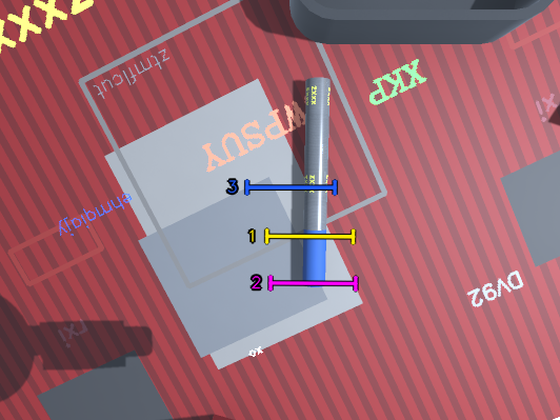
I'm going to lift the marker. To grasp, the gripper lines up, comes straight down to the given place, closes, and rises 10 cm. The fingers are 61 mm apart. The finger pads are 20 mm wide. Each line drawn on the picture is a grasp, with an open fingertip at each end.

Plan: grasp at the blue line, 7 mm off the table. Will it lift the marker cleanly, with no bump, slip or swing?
Yes.
